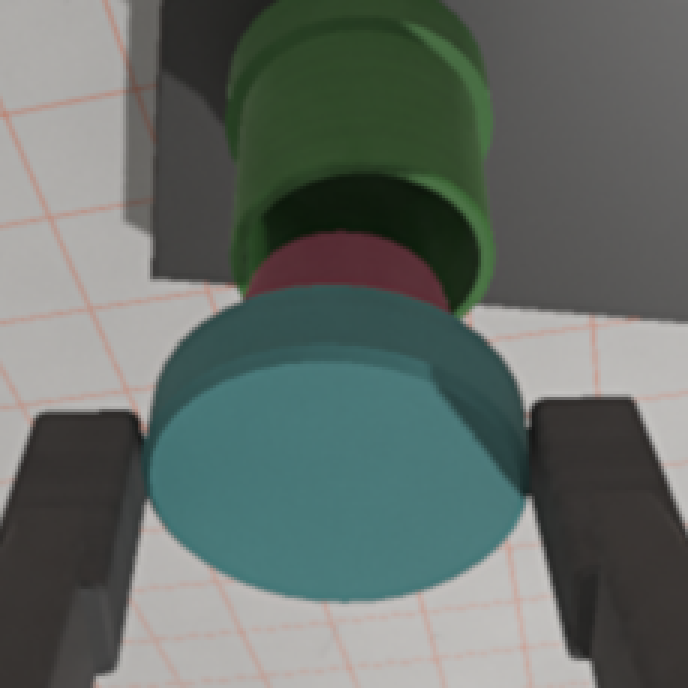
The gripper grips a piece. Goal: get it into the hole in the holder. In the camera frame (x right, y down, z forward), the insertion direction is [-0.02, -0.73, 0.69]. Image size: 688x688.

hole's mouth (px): (362, 265)
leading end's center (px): (345, 311)
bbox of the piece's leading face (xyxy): [246, 233, 444, 382]
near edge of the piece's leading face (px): (343, 233)
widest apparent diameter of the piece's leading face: 198 px
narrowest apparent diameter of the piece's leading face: 148 px
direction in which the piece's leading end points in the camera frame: [0.03, -0.69, 0.72]
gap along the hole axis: 0.85 cm
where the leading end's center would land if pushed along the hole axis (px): (344, 256)

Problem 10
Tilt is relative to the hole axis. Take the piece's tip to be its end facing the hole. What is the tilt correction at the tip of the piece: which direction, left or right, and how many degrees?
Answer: Left, 3°

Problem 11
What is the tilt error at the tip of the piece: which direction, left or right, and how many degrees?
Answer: Right, 3°

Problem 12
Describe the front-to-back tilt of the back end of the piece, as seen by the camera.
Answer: Leaning toward the camera

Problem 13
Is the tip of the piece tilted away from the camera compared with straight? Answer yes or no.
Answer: yes

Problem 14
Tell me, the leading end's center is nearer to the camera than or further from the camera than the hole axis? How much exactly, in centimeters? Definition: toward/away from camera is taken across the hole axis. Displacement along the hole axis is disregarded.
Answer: 0.14 cm nearer

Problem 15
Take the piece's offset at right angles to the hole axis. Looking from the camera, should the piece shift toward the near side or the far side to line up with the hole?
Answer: Far side
